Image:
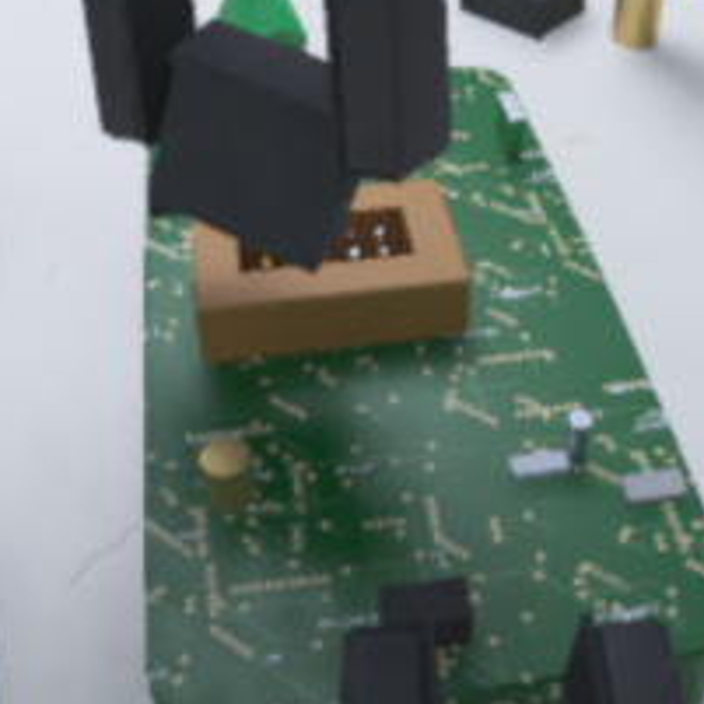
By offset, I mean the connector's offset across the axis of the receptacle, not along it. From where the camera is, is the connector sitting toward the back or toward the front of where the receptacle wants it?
front
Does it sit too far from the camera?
No.
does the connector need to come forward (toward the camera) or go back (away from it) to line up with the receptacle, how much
back, 8.2 mm
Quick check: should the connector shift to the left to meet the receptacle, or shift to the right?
It should shift to the right.
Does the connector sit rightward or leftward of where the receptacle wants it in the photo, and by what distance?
Leftward, 10.3 mm
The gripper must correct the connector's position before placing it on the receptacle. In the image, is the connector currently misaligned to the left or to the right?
To the left
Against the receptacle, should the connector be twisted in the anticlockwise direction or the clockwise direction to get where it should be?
anticlockwise
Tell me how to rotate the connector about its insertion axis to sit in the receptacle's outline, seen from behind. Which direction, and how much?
Counterclockwise, 26 degrees
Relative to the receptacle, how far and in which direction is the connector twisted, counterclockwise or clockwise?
It's twisted 26° clockwise.
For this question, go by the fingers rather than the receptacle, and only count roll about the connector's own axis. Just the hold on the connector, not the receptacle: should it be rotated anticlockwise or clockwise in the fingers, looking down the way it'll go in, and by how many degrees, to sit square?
Clockwise, 15°
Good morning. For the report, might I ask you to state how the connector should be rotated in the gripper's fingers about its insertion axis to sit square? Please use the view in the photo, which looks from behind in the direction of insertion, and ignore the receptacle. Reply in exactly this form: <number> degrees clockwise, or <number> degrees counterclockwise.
15 degrees clockwise
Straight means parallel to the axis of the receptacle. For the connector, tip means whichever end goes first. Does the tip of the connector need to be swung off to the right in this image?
Yes.
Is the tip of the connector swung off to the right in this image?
No.
